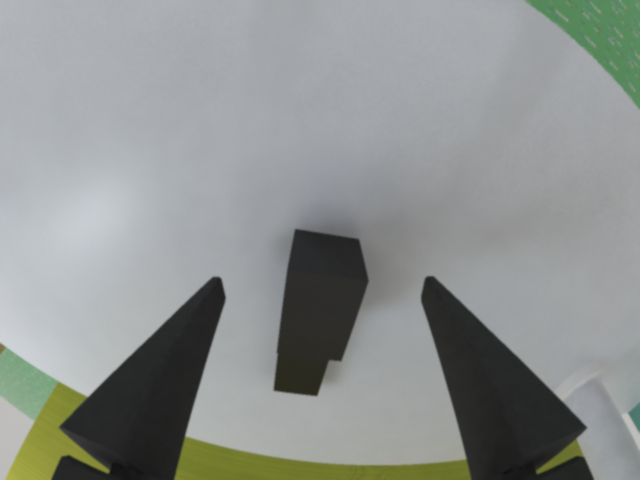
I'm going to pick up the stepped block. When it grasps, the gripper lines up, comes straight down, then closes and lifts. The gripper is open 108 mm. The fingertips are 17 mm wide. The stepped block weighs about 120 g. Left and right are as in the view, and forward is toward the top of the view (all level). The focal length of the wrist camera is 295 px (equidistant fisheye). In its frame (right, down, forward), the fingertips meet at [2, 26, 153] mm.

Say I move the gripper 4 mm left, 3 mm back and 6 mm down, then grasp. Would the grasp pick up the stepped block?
Yes
